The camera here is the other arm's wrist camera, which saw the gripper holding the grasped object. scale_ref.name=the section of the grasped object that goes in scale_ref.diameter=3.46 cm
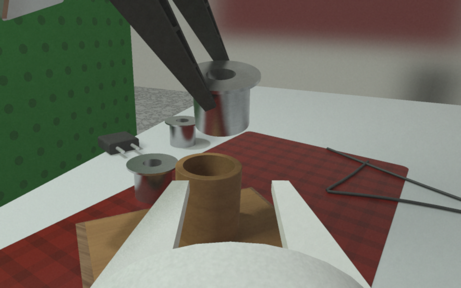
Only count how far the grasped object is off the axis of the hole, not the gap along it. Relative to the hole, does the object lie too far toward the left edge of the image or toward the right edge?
It lies too far toward the right edge.
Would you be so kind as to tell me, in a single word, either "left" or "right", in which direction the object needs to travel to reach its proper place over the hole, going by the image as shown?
left
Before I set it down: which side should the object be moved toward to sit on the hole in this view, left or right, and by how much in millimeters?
Left, 7.9 millimeters
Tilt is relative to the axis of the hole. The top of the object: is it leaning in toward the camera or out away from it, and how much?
In toward the camera, 14 degrees
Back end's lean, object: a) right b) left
b
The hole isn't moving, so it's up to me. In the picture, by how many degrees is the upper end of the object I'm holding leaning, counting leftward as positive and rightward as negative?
3°
